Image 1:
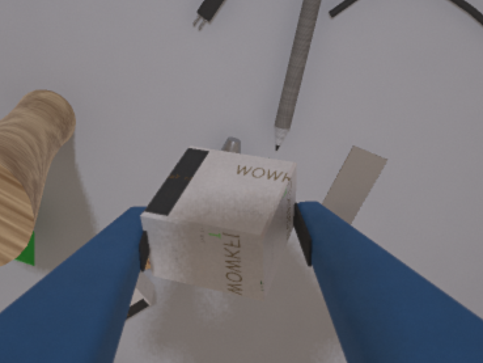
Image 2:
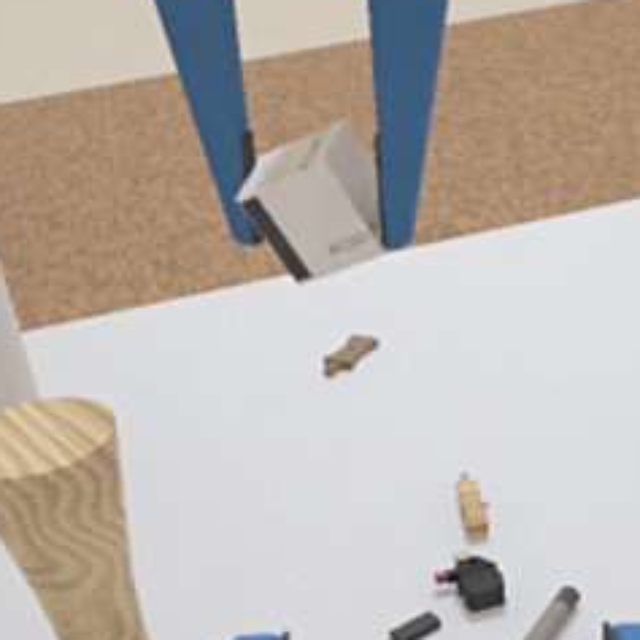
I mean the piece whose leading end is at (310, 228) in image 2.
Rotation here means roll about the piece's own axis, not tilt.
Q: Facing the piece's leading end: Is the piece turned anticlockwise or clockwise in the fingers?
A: Anticlockwise
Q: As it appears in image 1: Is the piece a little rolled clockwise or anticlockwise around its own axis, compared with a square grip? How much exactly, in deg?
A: Clockwise, 20.9 degrees
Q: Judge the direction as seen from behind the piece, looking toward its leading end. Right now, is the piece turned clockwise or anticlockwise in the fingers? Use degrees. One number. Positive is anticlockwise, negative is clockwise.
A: -20.9
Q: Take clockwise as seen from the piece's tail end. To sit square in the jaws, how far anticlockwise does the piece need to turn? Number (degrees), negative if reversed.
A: 20.9
